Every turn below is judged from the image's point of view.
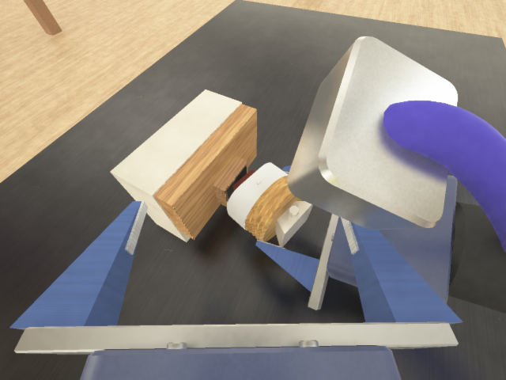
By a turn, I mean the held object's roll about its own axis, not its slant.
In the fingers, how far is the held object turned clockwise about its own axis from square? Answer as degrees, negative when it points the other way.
12
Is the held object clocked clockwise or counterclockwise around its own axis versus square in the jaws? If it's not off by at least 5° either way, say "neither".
clockwise
